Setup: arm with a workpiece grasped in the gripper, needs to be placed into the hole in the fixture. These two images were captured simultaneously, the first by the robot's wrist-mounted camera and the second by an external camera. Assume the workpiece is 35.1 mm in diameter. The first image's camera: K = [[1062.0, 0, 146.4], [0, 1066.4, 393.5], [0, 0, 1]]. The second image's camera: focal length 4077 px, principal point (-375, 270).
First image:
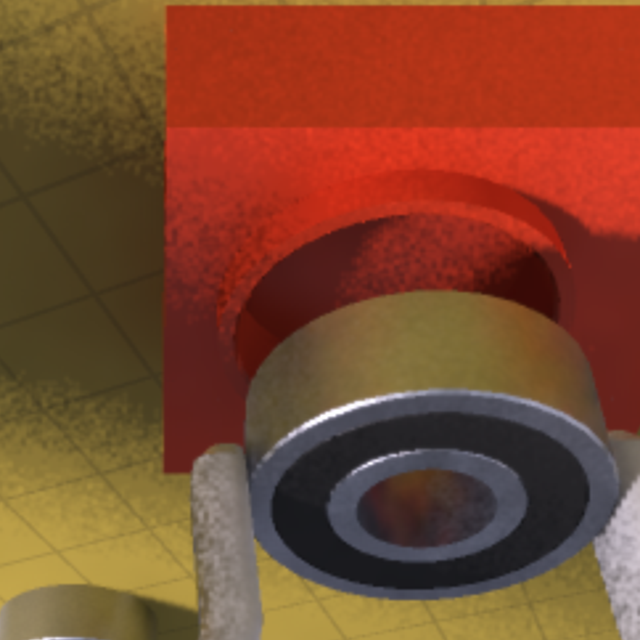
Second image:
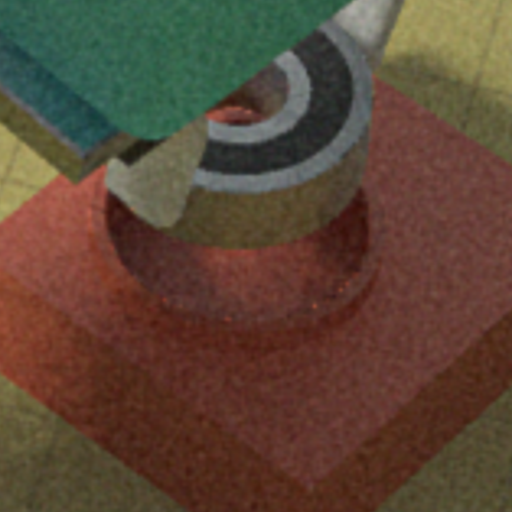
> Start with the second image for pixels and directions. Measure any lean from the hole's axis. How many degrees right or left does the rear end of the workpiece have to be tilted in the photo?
3° right.

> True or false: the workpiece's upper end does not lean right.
true

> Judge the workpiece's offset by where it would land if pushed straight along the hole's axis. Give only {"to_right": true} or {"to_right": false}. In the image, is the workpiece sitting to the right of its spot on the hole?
{"to_right": false}

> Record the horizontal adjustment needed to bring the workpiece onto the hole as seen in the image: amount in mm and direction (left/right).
1.9 mm right

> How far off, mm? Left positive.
1.9 mm

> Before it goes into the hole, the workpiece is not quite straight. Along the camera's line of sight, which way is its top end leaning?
Toward the camera

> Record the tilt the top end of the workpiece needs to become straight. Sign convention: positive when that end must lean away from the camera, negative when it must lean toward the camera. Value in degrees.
2°

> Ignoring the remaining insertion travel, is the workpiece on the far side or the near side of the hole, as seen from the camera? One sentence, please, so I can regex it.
It is on the far side.

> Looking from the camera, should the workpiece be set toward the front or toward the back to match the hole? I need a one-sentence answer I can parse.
It should be set toward the front.

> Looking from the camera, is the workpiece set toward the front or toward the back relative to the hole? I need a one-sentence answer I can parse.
It is set toward the back.
